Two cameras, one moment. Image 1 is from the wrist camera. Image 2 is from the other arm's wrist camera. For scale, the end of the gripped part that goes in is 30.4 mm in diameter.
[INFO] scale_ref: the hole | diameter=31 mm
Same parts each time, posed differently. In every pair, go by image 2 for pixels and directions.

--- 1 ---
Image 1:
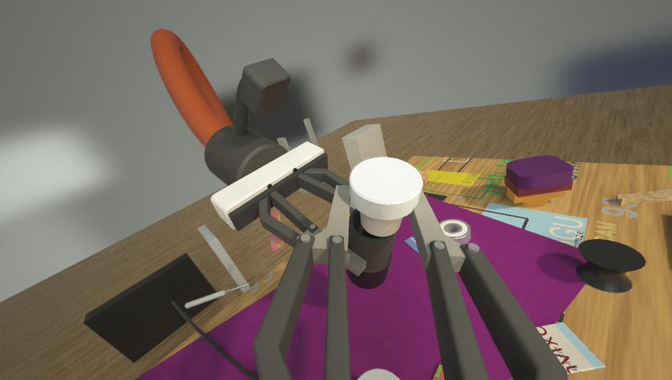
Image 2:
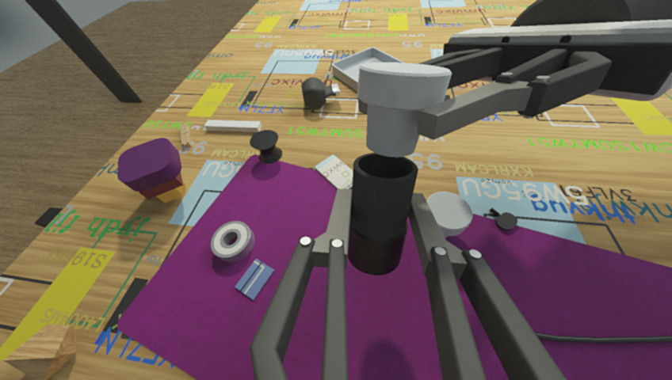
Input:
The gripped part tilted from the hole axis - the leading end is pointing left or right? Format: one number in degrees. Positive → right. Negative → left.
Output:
-2
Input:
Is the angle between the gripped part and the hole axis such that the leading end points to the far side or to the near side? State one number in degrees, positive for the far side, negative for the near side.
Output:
1
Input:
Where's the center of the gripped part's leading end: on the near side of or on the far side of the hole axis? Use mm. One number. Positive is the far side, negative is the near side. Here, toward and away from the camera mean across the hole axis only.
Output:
7.2

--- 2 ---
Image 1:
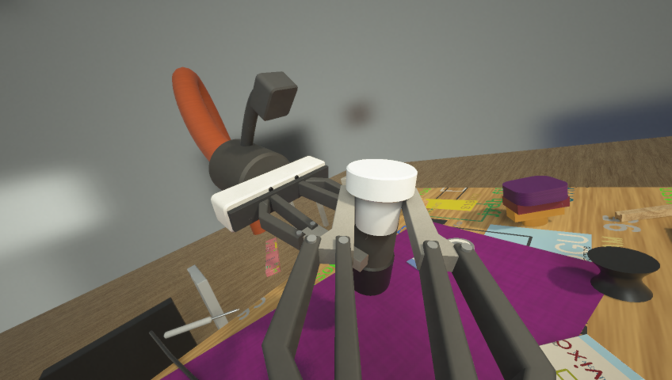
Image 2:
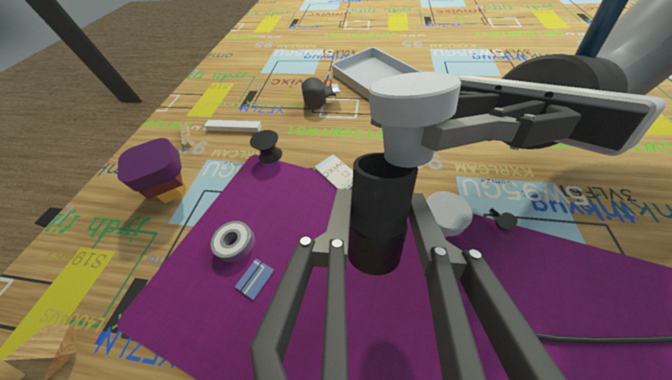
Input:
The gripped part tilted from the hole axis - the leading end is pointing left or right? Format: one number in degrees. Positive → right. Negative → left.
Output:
7
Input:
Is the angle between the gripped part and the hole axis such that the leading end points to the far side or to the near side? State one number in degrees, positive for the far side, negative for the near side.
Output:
7
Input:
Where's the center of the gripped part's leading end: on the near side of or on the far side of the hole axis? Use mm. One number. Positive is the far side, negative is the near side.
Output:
12.4

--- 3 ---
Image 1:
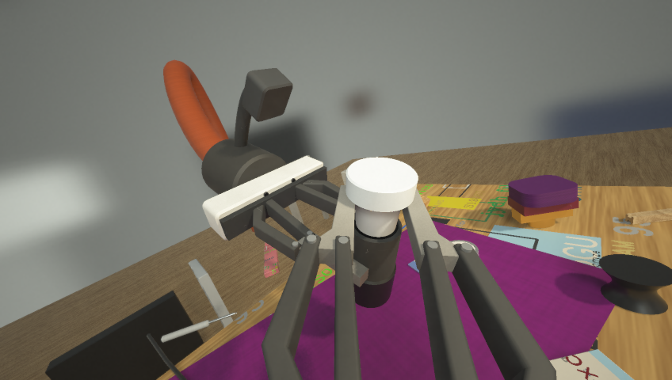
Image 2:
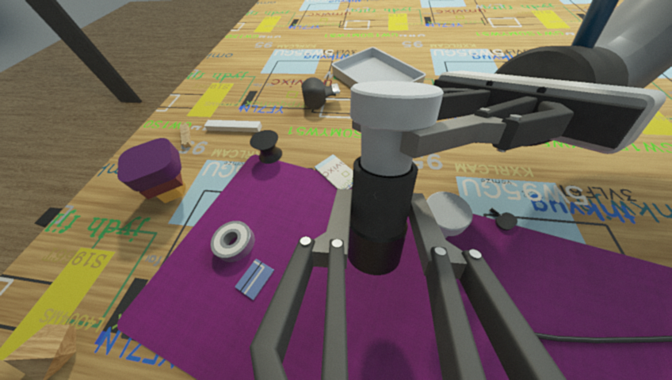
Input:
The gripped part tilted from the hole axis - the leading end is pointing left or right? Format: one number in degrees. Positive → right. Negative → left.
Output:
0
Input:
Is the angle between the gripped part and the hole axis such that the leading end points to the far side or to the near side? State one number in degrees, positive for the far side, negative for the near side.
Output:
0
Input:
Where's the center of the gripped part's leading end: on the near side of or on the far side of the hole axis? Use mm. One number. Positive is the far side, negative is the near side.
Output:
0.0

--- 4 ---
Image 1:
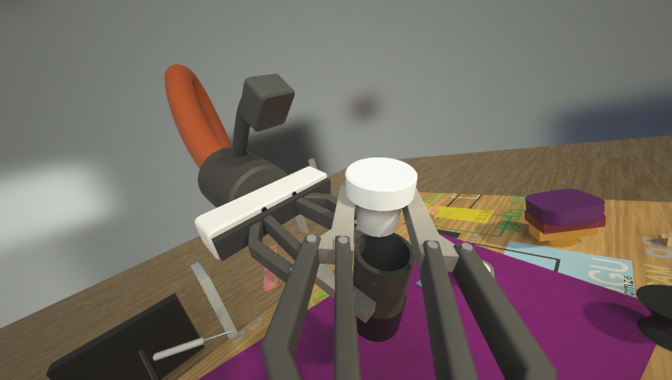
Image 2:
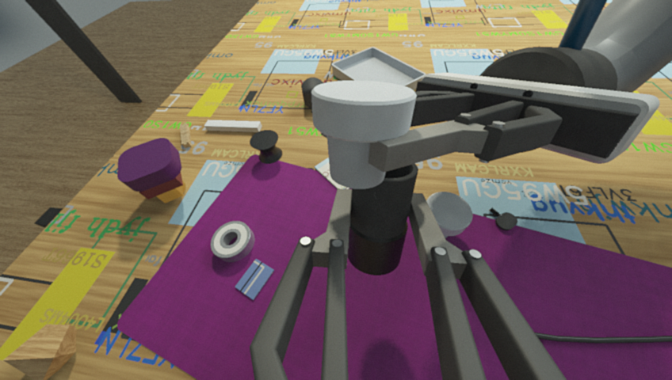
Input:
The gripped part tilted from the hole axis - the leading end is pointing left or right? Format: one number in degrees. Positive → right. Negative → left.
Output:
-1
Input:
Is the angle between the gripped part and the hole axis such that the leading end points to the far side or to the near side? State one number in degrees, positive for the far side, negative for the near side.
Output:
2
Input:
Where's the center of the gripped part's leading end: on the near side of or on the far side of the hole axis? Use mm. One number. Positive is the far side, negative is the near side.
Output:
-17.5

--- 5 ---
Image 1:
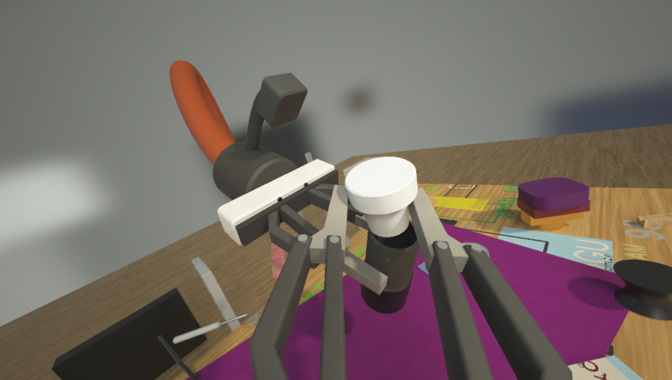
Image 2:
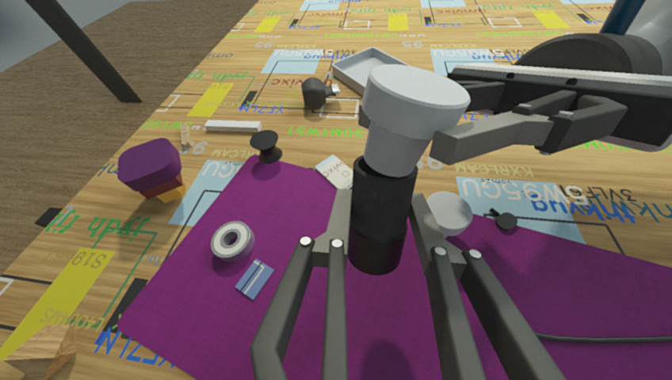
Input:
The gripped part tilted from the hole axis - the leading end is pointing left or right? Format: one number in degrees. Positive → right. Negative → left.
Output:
-11
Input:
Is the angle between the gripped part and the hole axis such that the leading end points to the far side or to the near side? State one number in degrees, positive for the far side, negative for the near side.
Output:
10
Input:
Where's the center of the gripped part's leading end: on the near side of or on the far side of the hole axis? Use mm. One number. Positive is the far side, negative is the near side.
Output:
-5.3

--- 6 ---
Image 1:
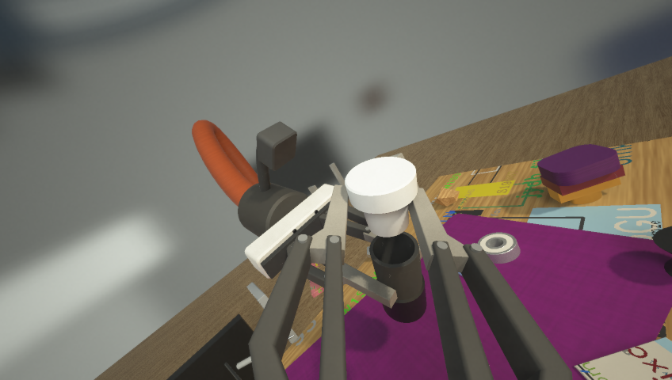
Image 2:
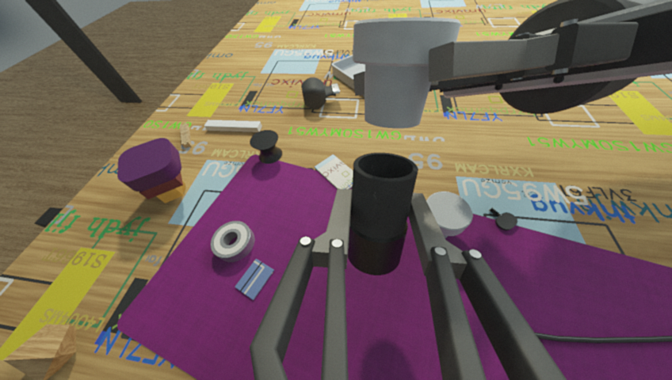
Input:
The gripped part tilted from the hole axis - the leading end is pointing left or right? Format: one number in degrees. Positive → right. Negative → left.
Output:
0
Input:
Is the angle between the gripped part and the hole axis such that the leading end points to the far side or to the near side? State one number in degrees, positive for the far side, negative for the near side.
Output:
0
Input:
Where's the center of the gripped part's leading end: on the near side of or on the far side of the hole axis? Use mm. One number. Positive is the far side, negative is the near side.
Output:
-0.2
